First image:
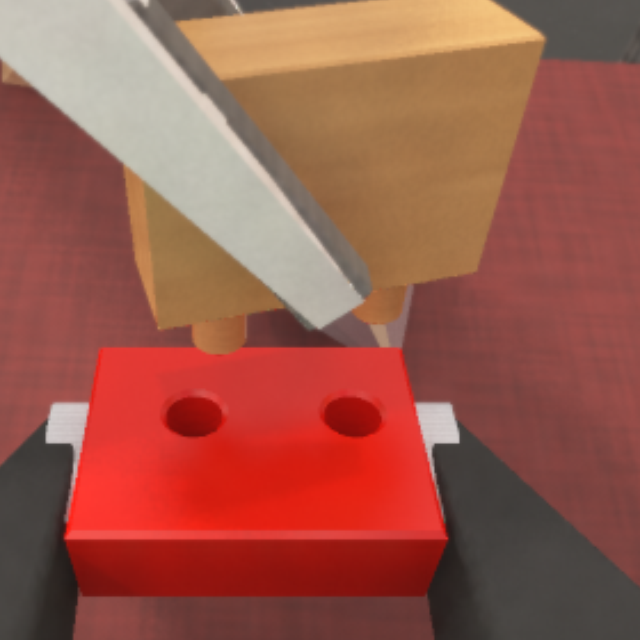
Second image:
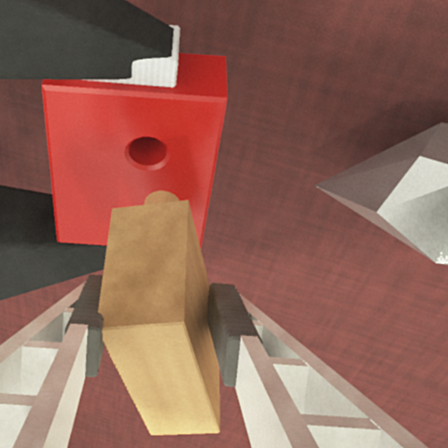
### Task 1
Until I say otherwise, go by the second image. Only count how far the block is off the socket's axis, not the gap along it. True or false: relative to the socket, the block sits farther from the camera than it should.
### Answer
True

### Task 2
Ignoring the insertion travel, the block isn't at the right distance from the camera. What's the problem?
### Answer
It's too far from the camera.

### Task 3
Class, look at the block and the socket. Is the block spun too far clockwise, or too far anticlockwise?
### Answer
anticlockwise

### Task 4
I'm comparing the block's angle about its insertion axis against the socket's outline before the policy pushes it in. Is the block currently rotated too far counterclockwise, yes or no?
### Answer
Yes.

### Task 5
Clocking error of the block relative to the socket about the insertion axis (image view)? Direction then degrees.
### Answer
CCW 15.5 deg

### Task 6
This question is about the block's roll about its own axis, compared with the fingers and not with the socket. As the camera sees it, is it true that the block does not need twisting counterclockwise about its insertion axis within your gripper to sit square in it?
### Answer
Yes

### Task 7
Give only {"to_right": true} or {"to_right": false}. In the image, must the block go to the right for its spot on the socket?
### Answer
{"to_right": false}

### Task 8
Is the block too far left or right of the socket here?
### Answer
right
